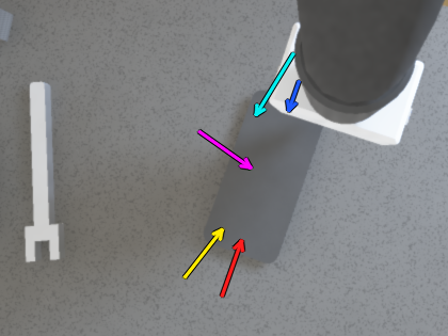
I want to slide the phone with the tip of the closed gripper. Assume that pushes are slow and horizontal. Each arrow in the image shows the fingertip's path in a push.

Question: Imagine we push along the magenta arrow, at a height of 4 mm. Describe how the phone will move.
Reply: It slides along with almost no turn.

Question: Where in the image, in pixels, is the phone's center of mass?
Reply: [265, 175]

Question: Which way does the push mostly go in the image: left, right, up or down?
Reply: right

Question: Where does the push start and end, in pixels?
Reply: From [199, 131] to [250, 167]
